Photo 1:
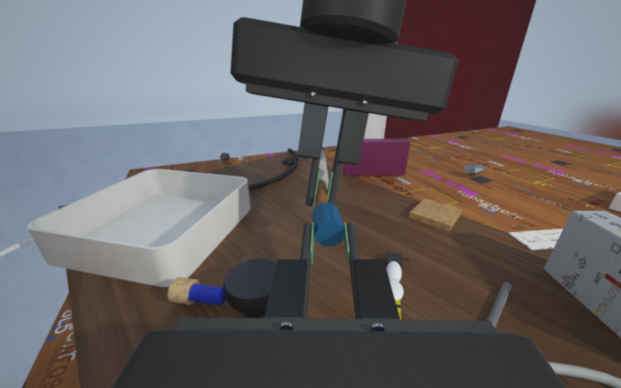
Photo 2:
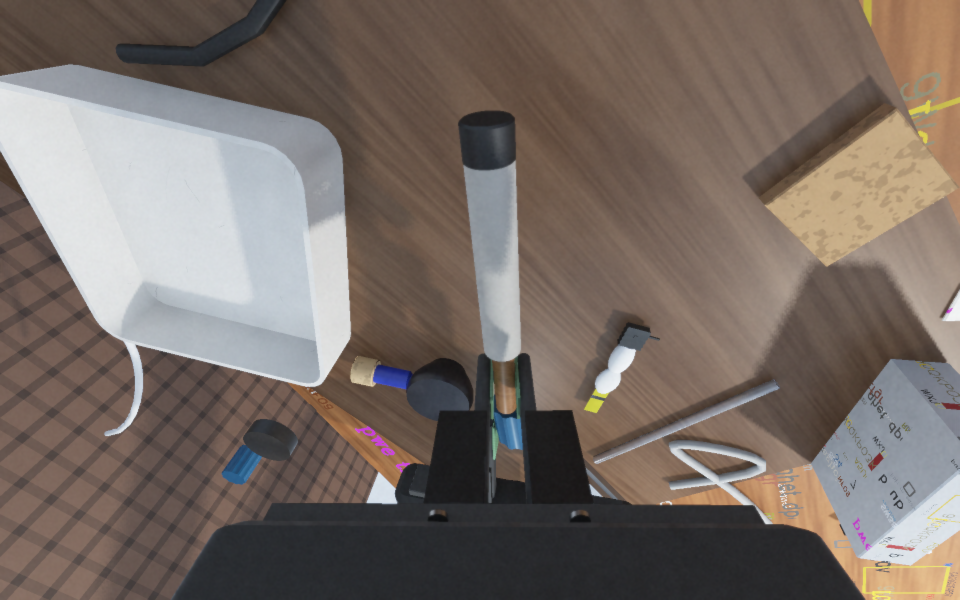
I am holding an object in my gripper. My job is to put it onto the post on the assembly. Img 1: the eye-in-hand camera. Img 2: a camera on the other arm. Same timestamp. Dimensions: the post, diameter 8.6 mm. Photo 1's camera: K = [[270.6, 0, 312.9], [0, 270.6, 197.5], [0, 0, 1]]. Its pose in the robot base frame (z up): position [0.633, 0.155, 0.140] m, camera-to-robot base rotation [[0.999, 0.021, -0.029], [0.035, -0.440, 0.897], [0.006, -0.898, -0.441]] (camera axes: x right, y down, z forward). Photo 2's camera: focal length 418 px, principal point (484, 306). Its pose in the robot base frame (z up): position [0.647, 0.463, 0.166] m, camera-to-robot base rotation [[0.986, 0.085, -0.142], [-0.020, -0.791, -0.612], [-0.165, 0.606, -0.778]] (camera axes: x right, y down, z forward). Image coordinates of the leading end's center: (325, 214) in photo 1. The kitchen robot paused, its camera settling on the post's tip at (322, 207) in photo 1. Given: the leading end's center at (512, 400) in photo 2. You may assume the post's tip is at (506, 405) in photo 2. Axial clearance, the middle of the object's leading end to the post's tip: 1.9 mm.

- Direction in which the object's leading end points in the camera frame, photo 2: [-0.14, -0.76, -0.63]
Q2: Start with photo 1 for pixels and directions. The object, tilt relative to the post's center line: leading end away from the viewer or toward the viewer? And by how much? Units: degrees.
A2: 0°
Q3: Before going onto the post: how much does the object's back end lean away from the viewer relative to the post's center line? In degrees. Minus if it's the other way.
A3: 0
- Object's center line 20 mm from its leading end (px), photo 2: (517, 427)
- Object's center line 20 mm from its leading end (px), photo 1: (329, 231)
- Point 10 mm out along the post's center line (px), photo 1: (323, 215)
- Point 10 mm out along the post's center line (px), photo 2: (507, 419)
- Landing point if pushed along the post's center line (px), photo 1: (325, 212)
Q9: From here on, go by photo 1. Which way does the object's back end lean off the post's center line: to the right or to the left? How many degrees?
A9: Right, 4°
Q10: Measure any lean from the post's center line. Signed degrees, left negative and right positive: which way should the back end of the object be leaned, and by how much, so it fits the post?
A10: -4°
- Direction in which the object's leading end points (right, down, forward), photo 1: [-0.08, -0.49, 0.87]
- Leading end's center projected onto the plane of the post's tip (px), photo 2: (512, 397)
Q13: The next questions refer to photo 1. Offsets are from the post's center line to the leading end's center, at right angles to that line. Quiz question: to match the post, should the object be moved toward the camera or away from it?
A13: Toward it
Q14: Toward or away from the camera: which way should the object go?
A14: Toward the camera
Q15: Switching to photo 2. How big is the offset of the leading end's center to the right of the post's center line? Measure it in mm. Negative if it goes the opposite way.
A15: 2.8
